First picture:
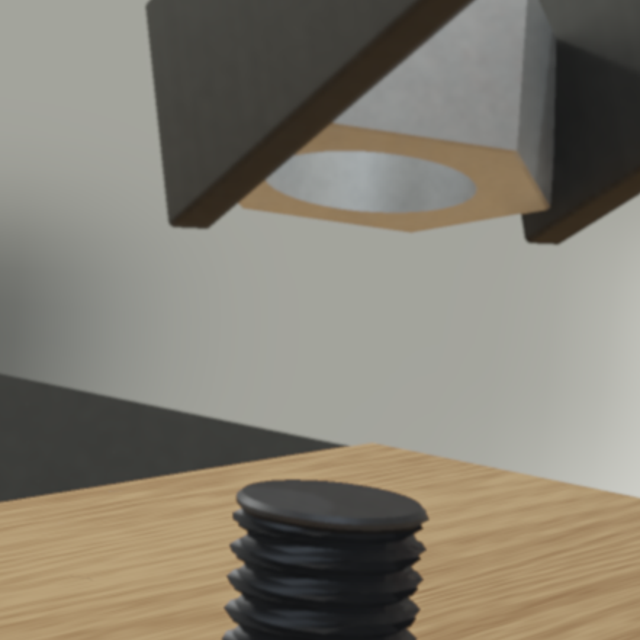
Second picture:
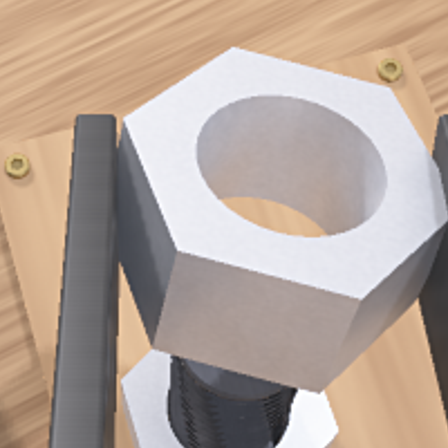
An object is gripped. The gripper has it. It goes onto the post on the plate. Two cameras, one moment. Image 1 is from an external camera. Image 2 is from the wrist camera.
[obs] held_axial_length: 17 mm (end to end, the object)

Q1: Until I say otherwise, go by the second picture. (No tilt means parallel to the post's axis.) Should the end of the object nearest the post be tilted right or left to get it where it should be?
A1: right

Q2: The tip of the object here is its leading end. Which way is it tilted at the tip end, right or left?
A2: left

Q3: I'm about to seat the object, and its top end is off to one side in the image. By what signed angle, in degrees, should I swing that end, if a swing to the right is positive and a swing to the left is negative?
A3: -5°

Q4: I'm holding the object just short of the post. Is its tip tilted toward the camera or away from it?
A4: Toward the camera.

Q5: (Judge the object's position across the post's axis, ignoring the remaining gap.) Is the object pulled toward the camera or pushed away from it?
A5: pulled

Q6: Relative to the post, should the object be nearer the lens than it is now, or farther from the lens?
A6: Farther
